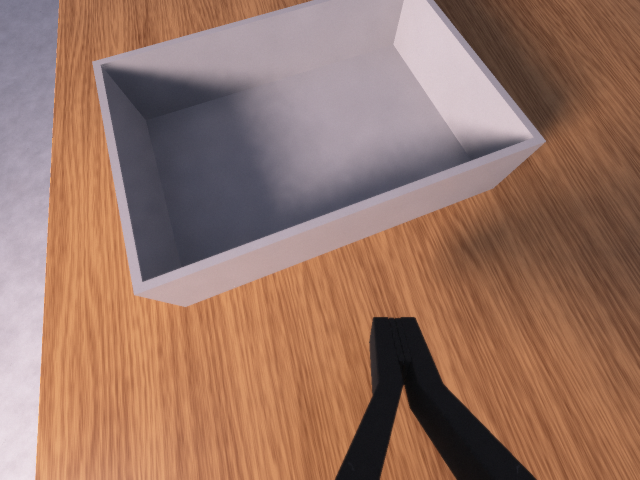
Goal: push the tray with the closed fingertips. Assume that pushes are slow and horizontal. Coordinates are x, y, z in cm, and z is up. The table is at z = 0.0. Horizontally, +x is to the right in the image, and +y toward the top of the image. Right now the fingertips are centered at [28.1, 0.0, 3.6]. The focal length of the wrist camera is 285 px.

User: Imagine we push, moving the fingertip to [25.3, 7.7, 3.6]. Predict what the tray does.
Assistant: It slides along with almost no turn.
